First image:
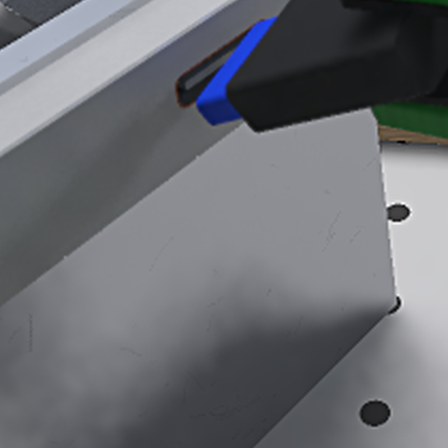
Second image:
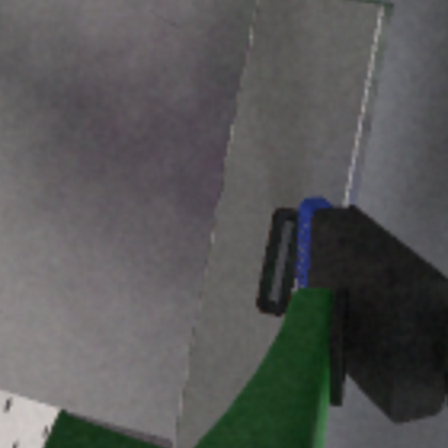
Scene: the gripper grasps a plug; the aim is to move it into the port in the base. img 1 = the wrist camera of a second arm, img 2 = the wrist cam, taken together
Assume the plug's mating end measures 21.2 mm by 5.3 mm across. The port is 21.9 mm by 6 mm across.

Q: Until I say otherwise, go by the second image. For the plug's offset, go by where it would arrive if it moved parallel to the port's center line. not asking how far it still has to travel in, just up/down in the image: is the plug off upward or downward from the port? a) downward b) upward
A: b

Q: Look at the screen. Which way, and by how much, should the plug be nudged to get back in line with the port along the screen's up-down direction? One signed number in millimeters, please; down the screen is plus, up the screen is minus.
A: +4.7 mm

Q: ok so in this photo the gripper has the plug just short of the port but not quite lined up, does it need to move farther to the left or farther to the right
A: farther to the left

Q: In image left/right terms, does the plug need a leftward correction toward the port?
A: Yes

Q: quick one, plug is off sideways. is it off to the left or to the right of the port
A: to the right

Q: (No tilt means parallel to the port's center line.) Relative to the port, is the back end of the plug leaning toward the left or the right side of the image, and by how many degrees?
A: Toward the right side, 26 degrees

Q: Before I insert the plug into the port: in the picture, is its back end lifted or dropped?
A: Dropped

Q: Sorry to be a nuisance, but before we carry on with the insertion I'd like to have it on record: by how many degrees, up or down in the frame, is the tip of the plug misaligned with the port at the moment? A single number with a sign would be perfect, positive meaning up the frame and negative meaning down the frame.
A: +14°

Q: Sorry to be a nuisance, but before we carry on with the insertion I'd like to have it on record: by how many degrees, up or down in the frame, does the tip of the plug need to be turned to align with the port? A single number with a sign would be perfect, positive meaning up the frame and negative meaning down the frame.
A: -14°

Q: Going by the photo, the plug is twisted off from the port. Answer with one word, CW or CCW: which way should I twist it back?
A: CW

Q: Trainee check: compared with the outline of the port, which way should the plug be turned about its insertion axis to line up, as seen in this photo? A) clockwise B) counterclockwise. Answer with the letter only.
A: A

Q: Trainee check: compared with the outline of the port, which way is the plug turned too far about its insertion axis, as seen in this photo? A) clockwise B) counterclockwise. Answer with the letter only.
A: B
